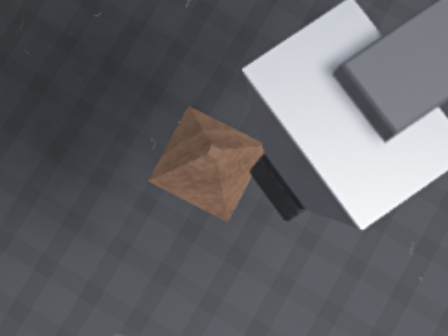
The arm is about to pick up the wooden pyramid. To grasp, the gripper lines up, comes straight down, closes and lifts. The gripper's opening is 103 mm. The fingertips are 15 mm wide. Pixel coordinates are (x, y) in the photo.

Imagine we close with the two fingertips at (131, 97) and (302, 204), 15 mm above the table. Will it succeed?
No.
